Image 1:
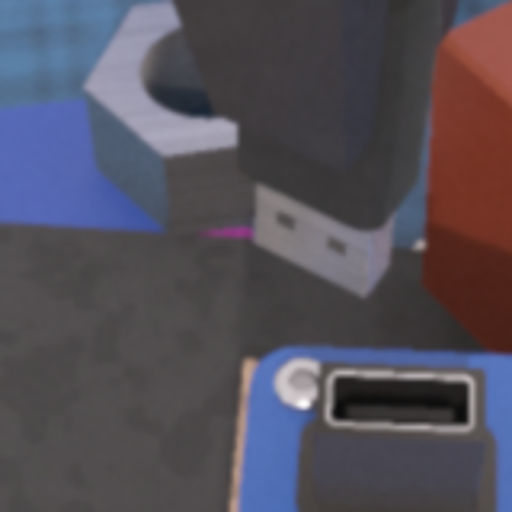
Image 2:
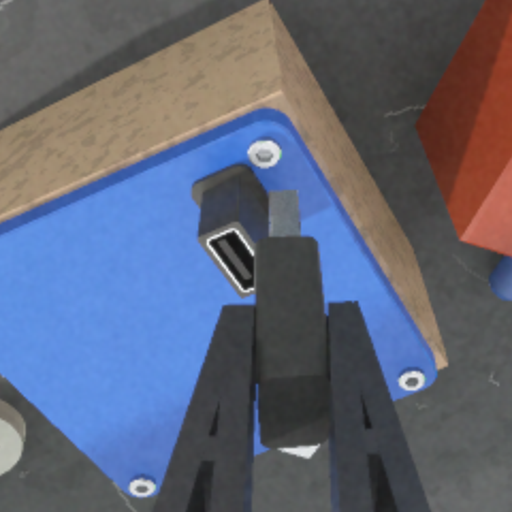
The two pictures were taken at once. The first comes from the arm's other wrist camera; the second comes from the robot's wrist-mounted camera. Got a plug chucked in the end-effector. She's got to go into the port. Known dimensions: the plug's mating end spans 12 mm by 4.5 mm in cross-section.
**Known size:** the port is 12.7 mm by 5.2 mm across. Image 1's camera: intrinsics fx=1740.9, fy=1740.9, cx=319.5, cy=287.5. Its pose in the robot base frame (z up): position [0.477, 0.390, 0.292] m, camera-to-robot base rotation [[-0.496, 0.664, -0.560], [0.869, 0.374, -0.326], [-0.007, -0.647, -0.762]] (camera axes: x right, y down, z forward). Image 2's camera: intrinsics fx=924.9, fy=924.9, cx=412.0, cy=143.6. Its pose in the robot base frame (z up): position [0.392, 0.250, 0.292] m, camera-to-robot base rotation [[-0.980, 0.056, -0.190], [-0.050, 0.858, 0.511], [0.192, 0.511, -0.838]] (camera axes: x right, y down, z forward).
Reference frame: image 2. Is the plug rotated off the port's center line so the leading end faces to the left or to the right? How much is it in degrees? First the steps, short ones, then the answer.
Leading end at (283, 219)
30 mm back along its center line: (291, 365)
If it were straight, that would be at (284, 358)
The difference has a component of 7.9 px to the right
At about 7.63 px/mm, that's 7.9 / 7.63 = 1.0 mm
Its rear end leans asin(1.0 / 30) = 2° that way, so its leading end points to the left
=> left, 2°
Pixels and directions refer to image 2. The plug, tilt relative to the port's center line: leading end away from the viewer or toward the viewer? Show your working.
If it were straight, the plug would be seen about 37° from end-on
It's seen about 40° from end-on
Its rear end leans 40 - 37 = 3° away from the viewer, so its leading end points toward the viewer
=> toward
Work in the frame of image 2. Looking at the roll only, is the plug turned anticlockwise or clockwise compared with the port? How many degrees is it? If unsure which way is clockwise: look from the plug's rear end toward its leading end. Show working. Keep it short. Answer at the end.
Across its leading end, its midline runs from (268, 219) to (297, 218)
Matched to the port, that would run from (270, 224) to (296, 213)
So it's rolled about 27° clockwise
=> clockwise, 27°
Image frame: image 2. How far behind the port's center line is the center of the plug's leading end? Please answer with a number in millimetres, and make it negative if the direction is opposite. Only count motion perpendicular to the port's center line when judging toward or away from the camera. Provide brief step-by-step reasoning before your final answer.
Image 2: leading end at (283, 219), port at (239, 260)
Image 1: leading end at (320, 254), port at (400, 400)
Let g be the gap along the axis, d the offset away from image 2's camera, and s the offset to the right in image 2
s ≈ 6.9 mm
In image 2 it looks -6.8 mm out along the axis: 0.64 g + 0.77 d - 0.03 s = -6.8
In image 1 it looks 13.1 mm out along the axis: 0.53 g - 0.41 d + 0.74 s = 13.1
Solving: g = 5.1 mm, d = -12.8 mm
=> -12.8
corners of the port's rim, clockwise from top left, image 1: (332, 374), (470, 379), (470, 428), (329, 422)
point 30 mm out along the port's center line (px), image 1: (411, 192)
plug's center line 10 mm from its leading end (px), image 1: (326, 186)
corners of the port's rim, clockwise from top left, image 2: (206, 241), (234, 229), (271, 280), (244, 291)
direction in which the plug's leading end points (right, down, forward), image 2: [-0.15, -0.58, 0.80]
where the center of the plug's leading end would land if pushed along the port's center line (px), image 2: (283, 199)
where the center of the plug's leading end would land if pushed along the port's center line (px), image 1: (321, 287)
